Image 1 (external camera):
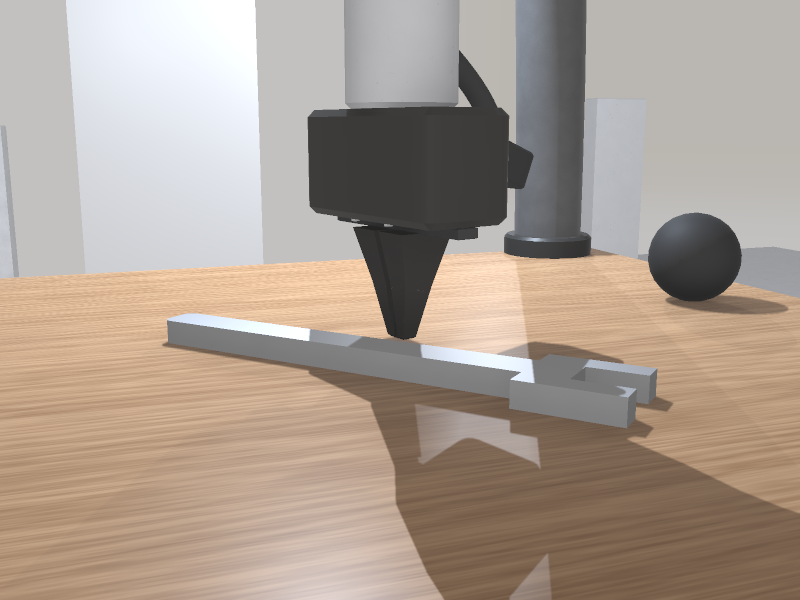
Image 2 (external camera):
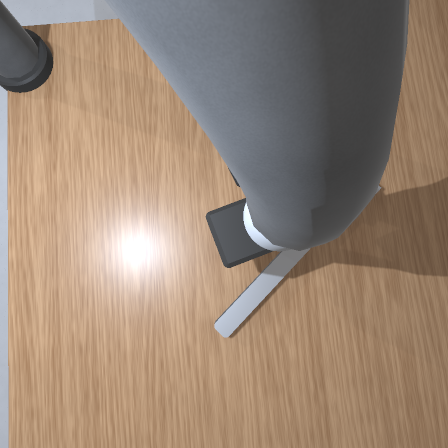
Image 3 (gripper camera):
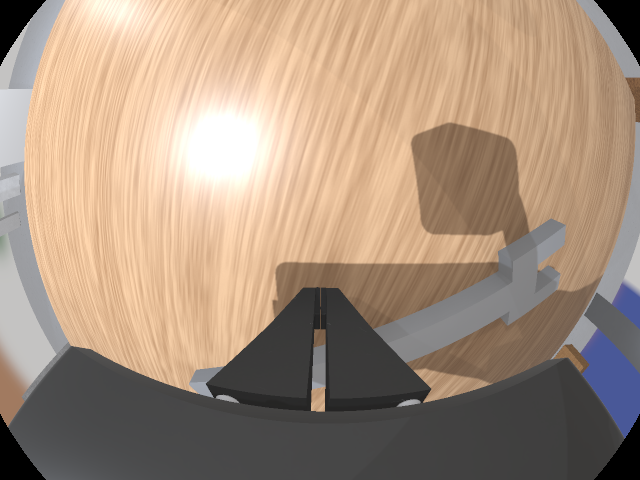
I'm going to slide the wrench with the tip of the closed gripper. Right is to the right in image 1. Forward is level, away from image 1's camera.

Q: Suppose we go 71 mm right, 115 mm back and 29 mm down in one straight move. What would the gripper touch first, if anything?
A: The table
